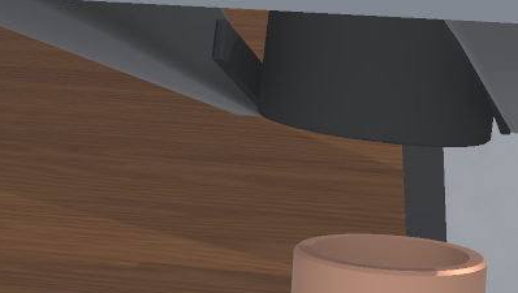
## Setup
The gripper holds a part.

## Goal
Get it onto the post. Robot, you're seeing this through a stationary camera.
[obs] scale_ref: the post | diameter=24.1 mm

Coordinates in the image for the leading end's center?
(373, 125)
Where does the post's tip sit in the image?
(390, 251)
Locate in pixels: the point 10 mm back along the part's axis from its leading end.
(383, 44)
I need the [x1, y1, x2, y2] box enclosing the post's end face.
[298, 233, 483, 271]
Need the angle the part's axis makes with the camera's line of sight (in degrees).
82 degrees
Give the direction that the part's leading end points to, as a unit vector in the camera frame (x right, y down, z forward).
[-0.12, 0.99, 0.08]
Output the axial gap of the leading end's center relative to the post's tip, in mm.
15.7 mm
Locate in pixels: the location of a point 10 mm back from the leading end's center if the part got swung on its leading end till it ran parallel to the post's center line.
(378, 44)
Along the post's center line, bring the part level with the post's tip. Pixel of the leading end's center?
(365, 252)
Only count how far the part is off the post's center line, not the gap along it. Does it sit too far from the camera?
No.
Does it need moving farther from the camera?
Yes.
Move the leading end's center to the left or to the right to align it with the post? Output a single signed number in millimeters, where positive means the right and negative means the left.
3.1
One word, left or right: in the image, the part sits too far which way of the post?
left
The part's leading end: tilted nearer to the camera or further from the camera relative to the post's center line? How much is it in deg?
Further, 1 degree
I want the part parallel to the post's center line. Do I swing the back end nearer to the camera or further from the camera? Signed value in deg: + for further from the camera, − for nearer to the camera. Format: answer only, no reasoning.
1
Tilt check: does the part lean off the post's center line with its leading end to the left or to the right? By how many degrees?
Left, 3 degrees
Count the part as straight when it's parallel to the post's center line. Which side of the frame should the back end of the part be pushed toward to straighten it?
Left
